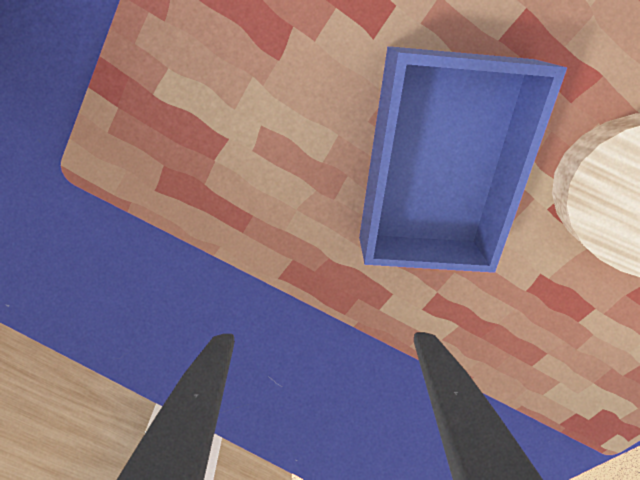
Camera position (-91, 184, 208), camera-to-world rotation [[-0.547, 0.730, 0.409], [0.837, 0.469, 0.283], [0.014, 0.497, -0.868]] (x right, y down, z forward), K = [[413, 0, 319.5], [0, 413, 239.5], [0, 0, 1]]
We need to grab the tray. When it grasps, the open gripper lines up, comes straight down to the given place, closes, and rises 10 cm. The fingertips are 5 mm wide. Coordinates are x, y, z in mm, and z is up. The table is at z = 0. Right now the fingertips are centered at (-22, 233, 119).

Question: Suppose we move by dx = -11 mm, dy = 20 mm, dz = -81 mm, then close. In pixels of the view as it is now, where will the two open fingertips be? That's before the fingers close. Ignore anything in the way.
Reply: (312, 217) and (424, 217)

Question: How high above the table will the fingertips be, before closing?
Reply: 38 mm

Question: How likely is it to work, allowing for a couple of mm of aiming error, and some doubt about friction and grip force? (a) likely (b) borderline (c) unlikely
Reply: c
